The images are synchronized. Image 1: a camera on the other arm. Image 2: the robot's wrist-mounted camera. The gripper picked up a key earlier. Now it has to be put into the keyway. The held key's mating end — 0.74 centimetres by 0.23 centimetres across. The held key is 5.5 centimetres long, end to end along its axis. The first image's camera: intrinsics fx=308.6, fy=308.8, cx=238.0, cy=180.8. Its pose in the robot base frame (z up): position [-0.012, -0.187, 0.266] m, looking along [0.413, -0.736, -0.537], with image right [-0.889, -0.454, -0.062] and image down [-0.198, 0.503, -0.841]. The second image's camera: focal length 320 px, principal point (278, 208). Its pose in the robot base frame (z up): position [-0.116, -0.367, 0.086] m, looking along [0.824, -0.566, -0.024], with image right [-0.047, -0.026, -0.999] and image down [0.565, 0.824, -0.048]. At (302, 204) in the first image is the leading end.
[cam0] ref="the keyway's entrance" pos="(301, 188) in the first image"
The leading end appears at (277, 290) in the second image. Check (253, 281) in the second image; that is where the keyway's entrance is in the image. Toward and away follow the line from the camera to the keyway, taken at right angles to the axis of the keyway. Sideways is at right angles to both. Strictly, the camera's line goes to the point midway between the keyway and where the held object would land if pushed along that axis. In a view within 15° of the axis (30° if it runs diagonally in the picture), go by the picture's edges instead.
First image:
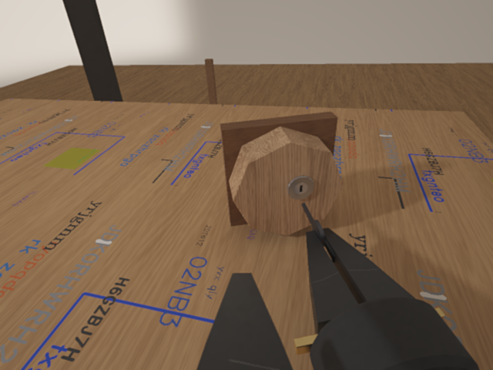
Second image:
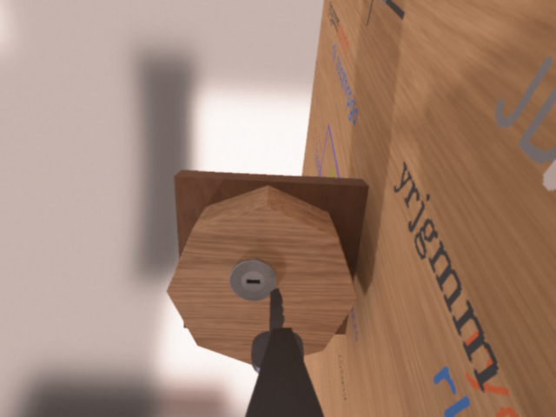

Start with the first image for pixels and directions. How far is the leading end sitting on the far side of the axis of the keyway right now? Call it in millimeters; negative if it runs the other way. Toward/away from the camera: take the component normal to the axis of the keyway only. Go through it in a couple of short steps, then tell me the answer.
The first image: leading end at (302, 204), keyway at (301, 188)
The second image: leading end at (277, 290), keyway at (253, 281)
Let g be the gap along the axis, d the offset away from the first image's camera, and s the offset to the right in the first image
s ≈ -5.8 mm
In the first image it looks 14.1 mm out along the axis: 0.62 g + 0.78 d + 0.01 s = 14.1
In the second image it looks 3.3 mm out along the axis: 0.56 g - 0.41 d - 0.72 s = 3.3
Solving: g = 7.4 mm, d = 12.3 mm
=> 12.3
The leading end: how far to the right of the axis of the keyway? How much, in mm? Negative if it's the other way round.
-5.8
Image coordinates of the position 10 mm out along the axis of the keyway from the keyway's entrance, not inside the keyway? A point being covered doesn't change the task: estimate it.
(304, 194)
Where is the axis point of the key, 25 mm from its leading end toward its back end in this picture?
(311, 220)
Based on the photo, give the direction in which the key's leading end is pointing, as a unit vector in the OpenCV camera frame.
[-0.14, -0.53, 0.84]
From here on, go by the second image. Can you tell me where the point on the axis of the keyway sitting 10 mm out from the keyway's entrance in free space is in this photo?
(252, 292)
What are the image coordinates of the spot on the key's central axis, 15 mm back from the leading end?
(277, 308)
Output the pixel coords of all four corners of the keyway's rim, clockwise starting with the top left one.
(246, 279), (260, 279), (260, 283), (246, 283)
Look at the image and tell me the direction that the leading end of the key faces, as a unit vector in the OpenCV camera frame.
[-0.01, -0.35, 0.94]
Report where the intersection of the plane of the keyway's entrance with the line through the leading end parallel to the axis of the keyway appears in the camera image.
(277, 282)
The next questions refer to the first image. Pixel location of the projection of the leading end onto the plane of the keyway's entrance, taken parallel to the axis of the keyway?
(300, 199)
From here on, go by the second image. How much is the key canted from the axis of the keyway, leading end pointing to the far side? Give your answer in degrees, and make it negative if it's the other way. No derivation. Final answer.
0
